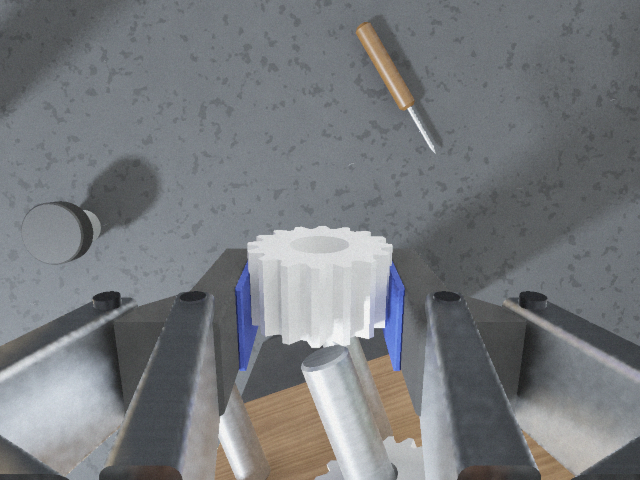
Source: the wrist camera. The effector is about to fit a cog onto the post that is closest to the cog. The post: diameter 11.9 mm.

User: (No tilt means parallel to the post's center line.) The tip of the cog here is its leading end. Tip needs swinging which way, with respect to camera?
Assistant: Toward the camera.
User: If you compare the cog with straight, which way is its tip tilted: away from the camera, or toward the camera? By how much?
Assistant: Away from the camera, 11 degrees
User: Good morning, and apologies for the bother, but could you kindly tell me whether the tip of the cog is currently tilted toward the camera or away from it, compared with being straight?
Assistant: Away
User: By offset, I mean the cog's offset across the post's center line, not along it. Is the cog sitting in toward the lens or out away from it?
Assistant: out
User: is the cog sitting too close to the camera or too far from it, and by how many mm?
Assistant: too far from the camera, 2.8 mm
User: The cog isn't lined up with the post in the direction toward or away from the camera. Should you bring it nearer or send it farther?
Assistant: Nearer
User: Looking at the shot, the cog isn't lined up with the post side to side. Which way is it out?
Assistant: Right
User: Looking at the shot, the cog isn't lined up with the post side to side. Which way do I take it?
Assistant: Left
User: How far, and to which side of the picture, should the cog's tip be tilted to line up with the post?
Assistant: 19° to the right
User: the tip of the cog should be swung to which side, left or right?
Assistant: right
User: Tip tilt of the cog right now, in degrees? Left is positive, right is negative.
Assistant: +19°
